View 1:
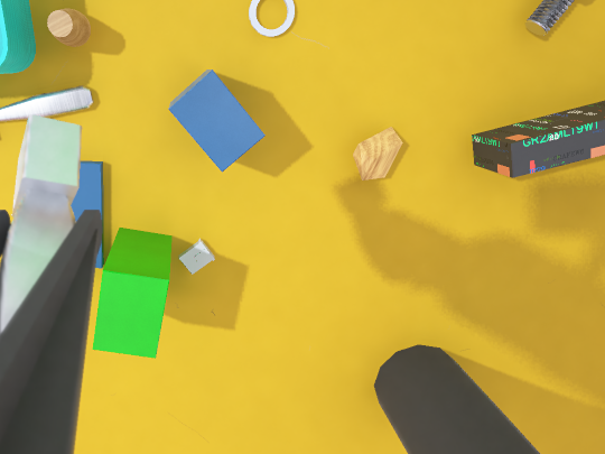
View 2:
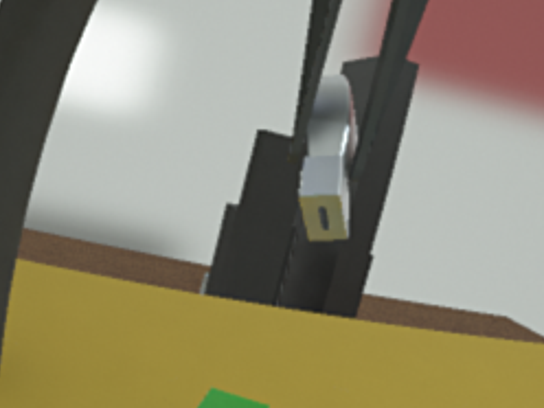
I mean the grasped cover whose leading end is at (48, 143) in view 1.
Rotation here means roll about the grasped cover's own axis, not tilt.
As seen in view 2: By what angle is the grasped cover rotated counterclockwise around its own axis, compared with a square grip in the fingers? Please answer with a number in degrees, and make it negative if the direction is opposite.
25
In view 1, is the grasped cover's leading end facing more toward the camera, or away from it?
away
